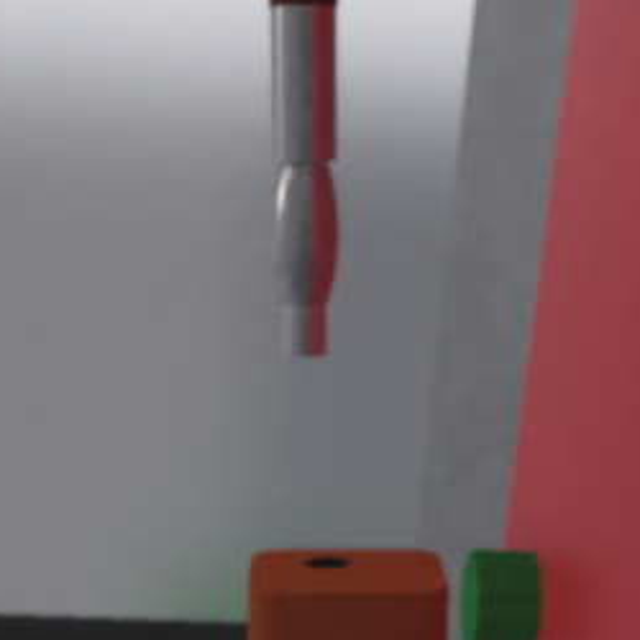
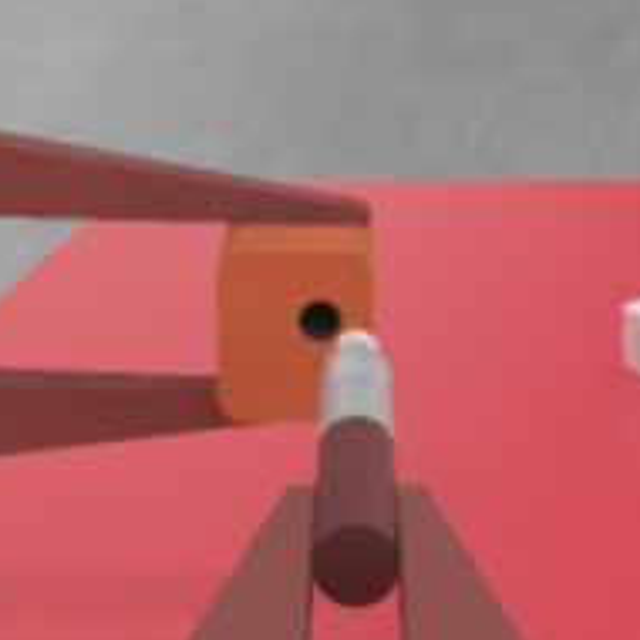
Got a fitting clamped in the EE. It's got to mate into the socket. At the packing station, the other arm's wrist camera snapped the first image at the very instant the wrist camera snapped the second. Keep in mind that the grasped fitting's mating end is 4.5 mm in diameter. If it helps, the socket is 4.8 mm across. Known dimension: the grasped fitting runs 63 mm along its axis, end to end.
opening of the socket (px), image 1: (328, 563)
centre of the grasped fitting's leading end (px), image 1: (305, 354)
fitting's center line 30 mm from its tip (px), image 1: (303, 53)
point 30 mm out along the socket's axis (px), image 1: (327, 274)
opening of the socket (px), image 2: (320, 321)
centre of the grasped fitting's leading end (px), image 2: (356, 351)
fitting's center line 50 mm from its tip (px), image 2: (356, 510)
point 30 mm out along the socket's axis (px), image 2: (315, 395)
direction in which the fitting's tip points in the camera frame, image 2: [-0.02, -0.25, 0.97]
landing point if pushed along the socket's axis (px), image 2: (356, 301)
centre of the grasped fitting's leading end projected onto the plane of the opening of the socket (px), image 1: (305, 553)
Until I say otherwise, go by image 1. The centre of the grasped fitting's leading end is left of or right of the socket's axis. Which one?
left
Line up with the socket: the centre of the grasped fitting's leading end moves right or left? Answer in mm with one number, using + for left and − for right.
-2.3
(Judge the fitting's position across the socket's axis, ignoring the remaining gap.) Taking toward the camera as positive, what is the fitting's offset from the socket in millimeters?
-4.0 mm
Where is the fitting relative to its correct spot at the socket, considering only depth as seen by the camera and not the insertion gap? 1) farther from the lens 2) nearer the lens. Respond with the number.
1
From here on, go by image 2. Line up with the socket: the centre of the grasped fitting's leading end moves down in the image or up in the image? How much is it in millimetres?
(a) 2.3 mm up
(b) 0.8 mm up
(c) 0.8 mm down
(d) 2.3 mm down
d
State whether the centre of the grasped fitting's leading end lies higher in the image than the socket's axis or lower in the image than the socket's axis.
higher
